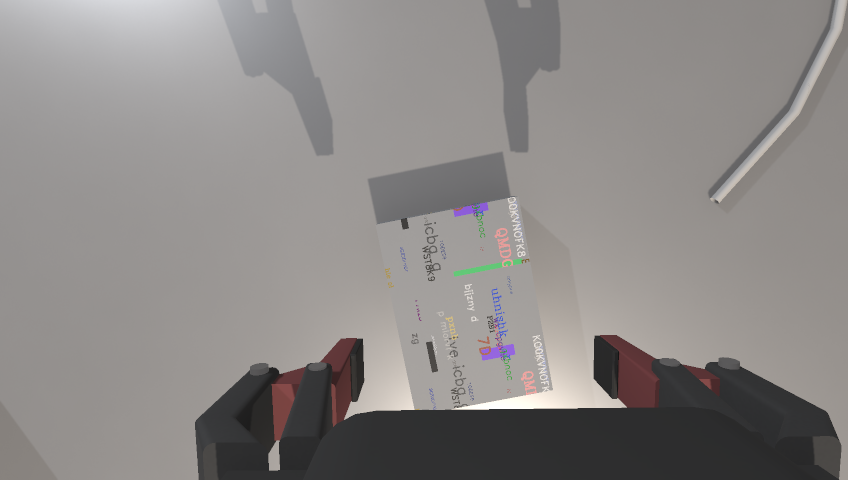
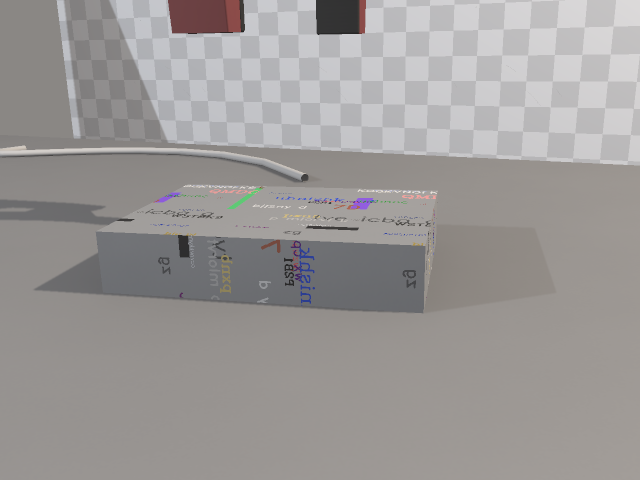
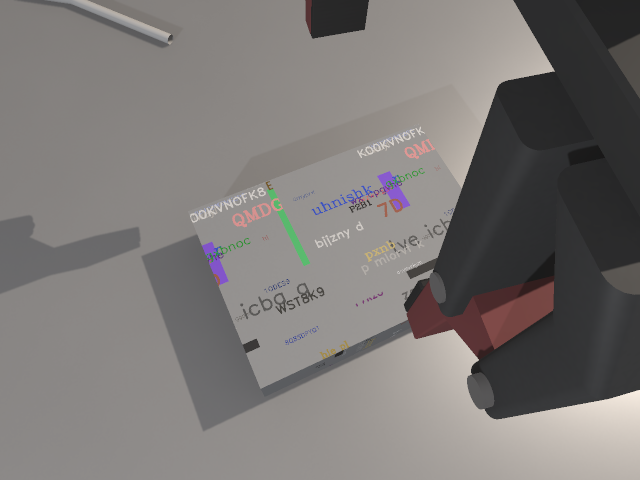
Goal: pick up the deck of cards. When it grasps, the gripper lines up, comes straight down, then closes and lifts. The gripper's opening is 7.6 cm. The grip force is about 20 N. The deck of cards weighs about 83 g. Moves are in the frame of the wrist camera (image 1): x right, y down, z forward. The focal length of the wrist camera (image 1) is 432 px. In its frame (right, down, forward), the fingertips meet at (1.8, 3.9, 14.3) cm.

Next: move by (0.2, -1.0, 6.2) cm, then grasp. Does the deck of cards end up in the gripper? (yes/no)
yes
